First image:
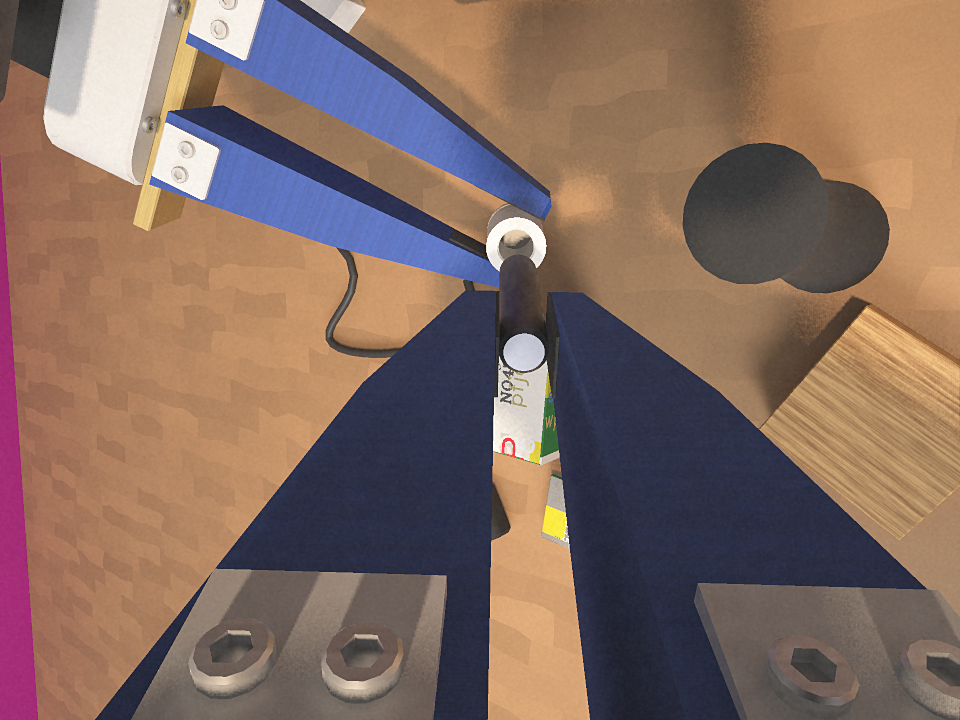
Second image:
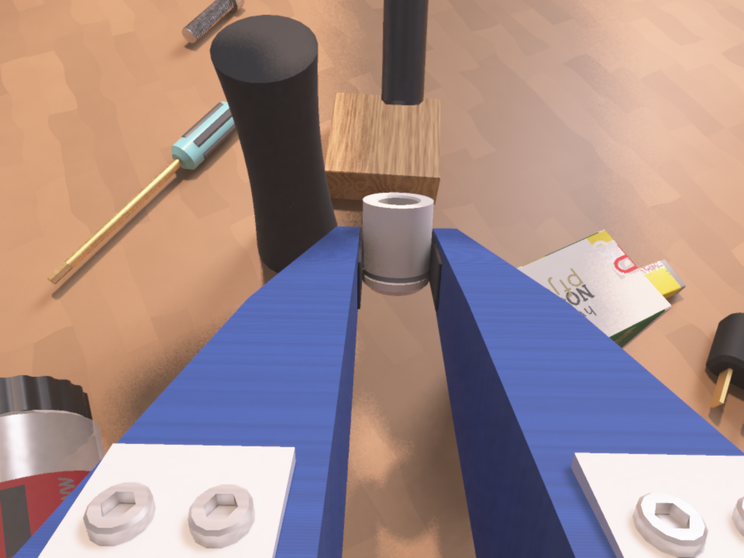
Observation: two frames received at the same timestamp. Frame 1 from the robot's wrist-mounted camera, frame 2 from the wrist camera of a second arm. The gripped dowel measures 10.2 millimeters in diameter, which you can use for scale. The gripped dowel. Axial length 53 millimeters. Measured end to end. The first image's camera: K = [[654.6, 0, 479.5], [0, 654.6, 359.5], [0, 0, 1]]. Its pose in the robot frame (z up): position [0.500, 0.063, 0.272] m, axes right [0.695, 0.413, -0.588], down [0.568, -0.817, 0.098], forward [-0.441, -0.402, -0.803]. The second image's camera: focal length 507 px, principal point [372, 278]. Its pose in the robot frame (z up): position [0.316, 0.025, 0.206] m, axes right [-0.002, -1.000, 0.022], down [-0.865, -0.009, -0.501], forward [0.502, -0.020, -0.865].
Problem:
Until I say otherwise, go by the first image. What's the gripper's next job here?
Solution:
It's lined up and straight, so guide it straight in.
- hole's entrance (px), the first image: [516, 247]
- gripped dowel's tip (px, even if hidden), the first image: [517, 271]
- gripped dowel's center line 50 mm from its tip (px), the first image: [523, 347]
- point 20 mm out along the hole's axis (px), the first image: [517, 267]
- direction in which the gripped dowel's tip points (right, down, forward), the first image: [0.03, -0.43, 0.90]
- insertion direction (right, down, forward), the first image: [0.03, -0.43, 0.90]
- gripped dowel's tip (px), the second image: [402, 104]
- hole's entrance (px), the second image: [398, 200]
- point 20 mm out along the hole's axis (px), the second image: [401, 119]
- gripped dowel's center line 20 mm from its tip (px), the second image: [405, 12]
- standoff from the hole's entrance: 24 mm
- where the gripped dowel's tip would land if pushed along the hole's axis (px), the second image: [398, 199]
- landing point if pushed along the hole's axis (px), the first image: [516, 247]

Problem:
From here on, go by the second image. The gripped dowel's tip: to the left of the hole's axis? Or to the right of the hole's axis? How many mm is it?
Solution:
0 mm

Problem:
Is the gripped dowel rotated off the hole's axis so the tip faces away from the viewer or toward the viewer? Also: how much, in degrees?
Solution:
0.0°
